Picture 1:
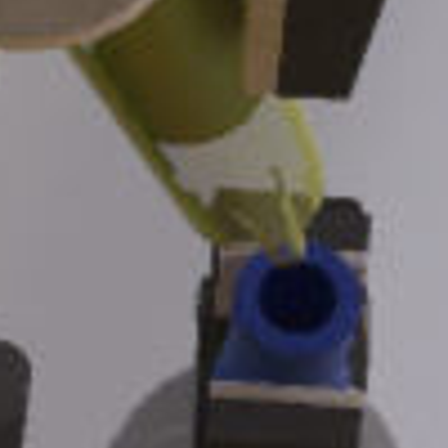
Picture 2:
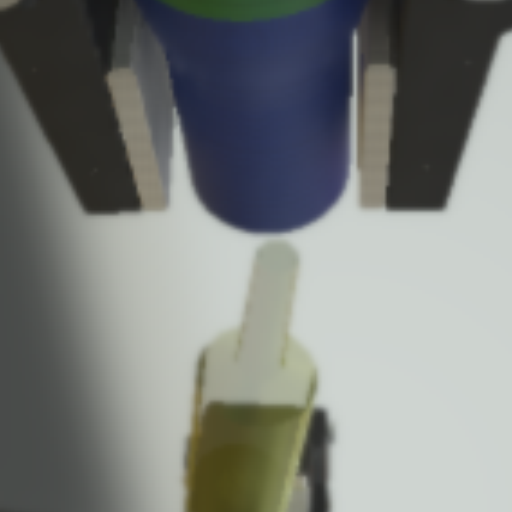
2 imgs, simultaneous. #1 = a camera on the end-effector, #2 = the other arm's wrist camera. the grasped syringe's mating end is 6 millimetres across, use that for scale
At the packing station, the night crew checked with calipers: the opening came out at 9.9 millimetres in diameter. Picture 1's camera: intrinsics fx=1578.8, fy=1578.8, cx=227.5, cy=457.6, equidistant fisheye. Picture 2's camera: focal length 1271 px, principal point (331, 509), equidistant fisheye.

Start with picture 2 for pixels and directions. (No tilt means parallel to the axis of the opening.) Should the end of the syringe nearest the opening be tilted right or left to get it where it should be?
left
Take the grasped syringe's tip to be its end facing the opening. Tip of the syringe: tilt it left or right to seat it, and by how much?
Left by 9°
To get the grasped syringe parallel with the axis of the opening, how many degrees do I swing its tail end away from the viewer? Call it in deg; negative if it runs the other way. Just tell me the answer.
+11
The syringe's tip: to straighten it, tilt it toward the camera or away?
Toward, by 11°.
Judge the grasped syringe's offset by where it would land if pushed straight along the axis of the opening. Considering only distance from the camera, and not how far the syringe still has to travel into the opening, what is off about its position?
It is too close to the camera
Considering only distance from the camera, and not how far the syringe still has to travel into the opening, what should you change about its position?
Move it farther from the camera
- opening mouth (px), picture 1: (297, 297)
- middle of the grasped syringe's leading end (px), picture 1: (284, 245)
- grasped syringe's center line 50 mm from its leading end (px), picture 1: (198, 83)
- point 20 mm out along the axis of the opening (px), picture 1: (310, 230)
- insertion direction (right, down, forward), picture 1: [-0.03, 0.27, 0.96]
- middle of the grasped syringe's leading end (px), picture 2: (277, 255)
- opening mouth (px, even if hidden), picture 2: (269, 167)
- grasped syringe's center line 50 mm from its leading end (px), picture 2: (240, 473)
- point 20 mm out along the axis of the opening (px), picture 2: (277, 257)
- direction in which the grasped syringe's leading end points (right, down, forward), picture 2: [0.14, -0.45, -0.88]
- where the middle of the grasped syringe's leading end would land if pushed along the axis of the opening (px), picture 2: (272, 188)
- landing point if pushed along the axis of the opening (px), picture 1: (277, 293)
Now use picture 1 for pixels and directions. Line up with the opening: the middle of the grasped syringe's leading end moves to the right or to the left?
right
